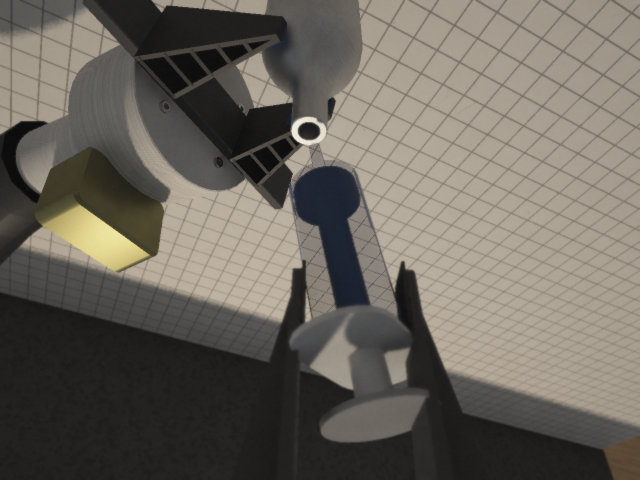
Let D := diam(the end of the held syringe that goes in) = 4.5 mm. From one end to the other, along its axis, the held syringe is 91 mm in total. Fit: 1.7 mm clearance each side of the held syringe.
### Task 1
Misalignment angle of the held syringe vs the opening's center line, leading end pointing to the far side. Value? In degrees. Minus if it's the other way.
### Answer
1

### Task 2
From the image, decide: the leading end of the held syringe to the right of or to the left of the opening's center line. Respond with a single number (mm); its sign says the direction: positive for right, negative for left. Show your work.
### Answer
Leading end at (314, 146), opening at (309, 131)
Gap along the axis ≈ 6.9 mm
Pushed straight in, it lands at (314, 133)
Its miss has a component of 5.8 px right
Scale that way ≈ 2.95 px/mm
Offset = 5.8 / 2.95 = 2.0 mm
=> 2.0

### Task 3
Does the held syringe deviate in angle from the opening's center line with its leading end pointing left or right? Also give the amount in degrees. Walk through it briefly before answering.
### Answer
Leading end at (314, 146)
50 mm back along its center line: (343, 267)
If it were straight, that would be at (311, 270)
The difference has a component of 32.0 px right
At about 3.76 px/mm, that's 32.0 / 3.76 = 8.5 mm
Its tail end leans asin(8.5 / 50) = 10° that way, so its leading end points left
=> left, 10°
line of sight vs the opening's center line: 38°
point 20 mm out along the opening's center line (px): (307, 172)
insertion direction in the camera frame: [0.01, -0.78, 0.62]
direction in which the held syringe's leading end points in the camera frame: [-0.16, -0.77, 0.62]
